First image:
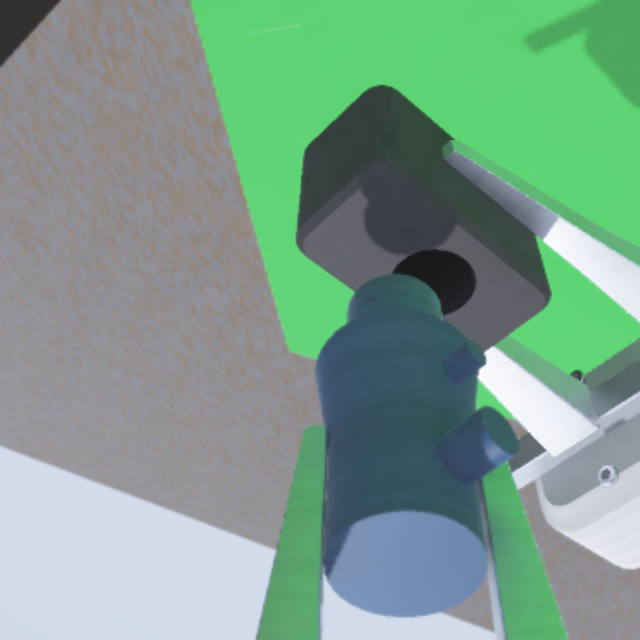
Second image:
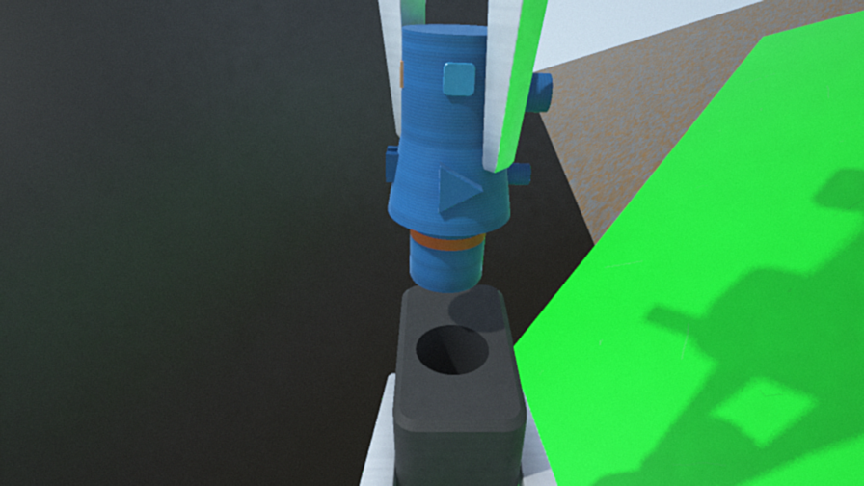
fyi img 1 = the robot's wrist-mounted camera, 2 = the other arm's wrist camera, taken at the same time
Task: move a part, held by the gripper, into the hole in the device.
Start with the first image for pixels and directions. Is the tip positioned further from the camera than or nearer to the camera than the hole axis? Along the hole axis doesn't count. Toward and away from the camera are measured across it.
Nearer

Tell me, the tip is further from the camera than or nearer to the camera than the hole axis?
Nearer

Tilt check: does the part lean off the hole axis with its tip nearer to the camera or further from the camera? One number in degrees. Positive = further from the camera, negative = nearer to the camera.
3

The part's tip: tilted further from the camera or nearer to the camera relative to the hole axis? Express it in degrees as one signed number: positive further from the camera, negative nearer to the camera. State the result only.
3

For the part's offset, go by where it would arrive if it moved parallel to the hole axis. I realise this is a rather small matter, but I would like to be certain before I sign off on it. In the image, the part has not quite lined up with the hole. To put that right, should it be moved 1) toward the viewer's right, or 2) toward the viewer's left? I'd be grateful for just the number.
1
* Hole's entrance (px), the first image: (432, 284)
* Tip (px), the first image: (394, 310)
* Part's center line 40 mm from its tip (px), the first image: (403, 512)
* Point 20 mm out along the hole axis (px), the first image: (441, 365)
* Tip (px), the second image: (445, 274)
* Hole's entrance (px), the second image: (452, 348)
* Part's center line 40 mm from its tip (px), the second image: (455, 77)
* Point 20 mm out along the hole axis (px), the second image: (454, 268)
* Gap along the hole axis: 12.7 mm
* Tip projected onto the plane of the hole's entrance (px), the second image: (444, 321)
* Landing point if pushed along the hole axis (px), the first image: (391, 261)
